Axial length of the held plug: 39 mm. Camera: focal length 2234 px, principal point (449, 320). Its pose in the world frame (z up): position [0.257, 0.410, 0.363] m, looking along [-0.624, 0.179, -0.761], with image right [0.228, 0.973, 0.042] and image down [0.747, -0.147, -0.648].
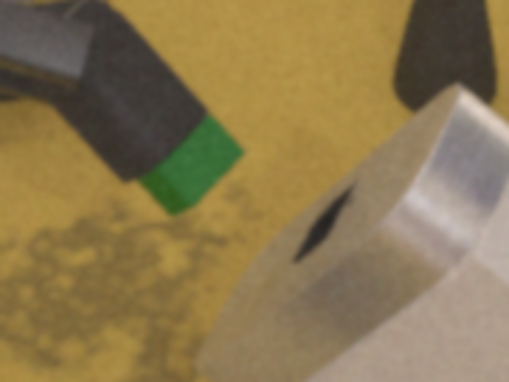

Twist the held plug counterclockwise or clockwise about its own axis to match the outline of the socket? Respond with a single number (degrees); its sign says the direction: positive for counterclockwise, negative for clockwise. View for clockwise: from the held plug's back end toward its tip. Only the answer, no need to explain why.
+13
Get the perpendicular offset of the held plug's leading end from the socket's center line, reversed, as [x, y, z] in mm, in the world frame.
[3.3, 5.4, 9.7]
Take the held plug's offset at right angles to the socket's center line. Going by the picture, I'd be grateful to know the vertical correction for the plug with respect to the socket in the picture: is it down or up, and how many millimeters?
Up, 7 mm
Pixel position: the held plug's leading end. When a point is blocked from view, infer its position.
(203, 188)
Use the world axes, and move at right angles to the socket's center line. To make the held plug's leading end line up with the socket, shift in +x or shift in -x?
+x
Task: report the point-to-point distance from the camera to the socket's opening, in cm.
39.8 cm
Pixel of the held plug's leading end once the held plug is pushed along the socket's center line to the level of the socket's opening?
(290, 253)
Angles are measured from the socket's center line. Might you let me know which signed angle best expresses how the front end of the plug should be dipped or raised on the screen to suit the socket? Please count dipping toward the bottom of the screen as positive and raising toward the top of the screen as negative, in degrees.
-11°
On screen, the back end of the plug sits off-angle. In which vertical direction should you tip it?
Down
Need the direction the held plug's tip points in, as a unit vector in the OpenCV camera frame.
[0.64, 0.72, 0.25]
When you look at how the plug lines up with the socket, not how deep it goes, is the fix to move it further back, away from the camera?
No
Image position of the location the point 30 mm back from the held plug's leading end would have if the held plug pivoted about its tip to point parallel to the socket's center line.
(67, 87)
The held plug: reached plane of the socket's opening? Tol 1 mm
no
